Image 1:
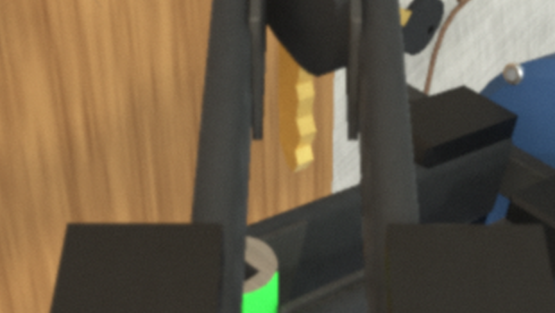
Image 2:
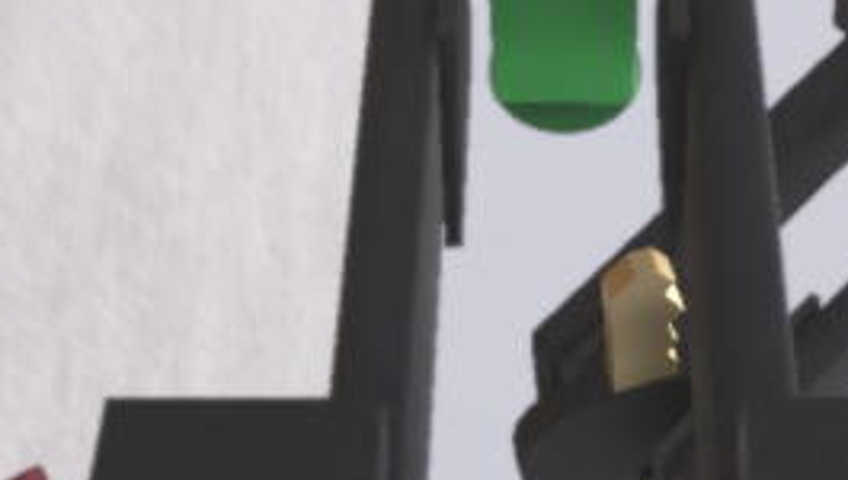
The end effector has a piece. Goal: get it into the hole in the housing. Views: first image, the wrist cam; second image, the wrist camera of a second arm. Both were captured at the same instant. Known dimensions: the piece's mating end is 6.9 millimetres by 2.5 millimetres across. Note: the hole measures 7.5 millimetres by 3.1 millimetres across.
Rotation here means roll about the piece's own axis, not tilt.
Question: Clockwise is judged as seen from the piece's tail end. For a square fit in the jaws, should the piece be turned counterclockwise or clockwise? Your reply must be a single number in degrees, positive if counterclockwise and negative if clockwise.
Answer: -28.5
